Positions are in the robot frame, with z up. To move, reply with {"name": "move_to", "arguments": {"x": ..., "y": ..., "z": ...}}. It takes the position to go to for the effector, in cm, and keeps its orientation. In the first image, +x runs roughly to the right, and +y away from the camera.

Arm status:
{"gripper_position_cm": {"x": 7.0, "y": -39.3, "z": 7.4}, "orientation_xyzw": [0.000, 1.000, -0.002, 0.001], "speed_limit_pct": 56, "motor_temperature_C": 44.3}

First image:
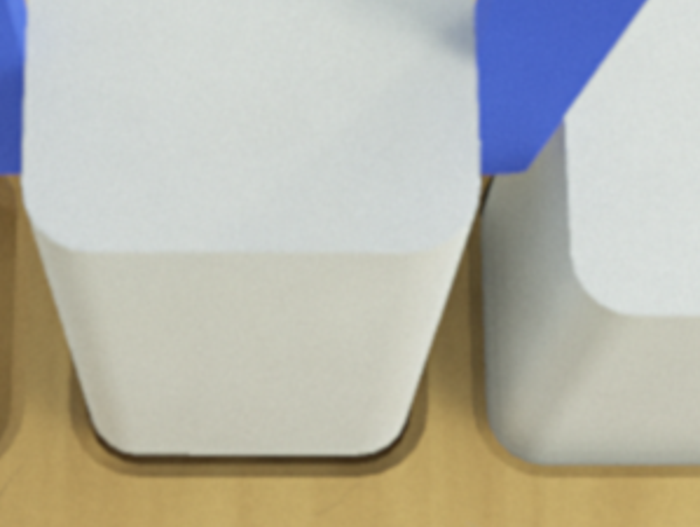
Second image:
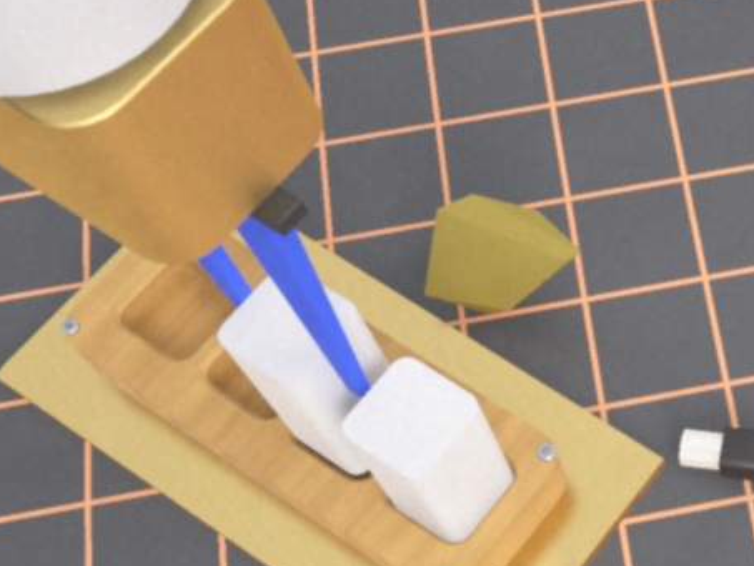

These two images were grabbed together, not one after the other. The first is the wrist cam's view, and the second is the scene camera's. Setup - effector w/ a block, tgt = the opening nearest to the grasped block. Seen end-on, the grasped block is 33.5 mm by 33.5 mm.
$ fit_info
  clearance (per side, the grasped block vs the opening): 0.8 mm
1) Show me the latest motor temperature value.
44.3 C
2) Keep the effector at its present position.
{"name": "move_to", "arguments": {"x": 7.0, "y": -39.3, "z": 7.4}}
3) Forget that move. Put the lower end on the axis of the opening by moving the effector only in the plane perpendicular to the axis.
{"name": "move_to", "arguments": {"x": 7.0, "y": -39.3, "z": 7.4}}
